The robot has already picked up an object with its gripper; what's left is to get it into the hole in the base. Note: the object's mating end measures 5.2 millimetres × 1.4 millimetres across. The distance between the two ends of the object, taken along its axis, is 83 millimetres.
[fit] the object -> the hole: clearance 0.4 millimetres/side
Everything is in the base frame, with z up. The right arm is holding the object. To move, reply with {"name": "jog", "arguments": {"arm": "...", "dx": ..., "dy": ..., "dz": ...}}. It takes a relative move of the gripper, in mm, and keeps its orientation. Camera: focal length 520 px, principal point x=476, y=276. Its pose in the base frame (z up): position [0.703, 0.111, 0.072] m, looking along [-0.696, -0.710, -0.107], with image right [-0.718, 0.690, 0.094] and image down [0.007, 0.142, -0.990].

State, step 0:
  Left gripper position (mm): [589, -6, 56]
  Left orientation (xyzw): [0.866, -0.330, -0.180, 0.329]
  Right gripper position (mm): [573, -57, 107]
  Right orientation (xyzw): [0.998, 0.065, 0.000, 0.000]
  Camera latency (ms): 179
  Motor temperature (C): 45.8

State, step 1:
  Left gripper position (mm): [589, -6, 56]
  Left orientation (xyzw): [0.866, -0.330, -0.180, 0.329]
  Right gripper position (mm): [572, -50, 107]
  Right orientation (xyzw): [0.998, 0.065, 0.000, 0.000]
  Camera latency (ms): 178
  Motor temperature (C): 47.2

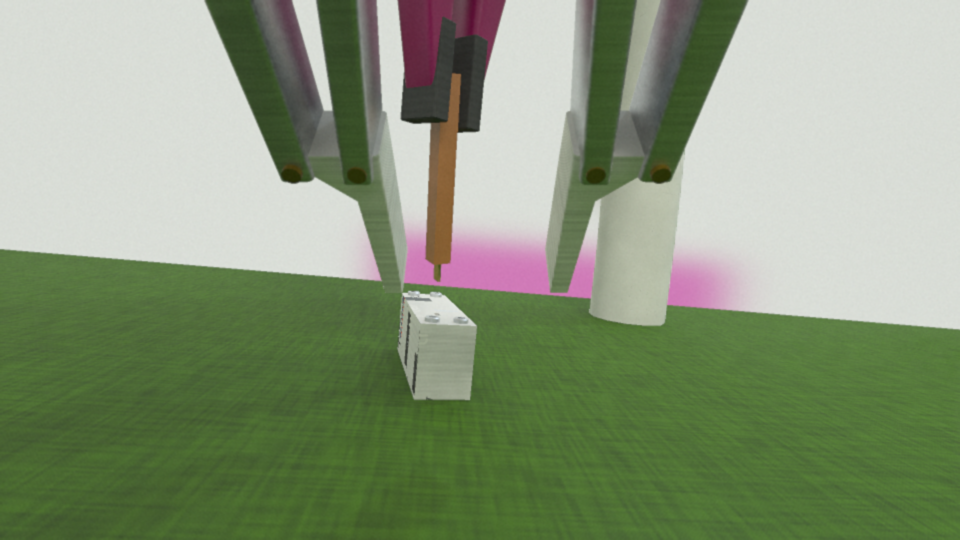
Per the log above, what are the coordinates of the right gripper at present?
[572, -50, 107]
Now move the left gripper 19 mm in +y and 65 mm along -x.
{"name": "jog", "arguments": {"arm": "left", "dx": -65, "dy": 19, "dz": 0}}
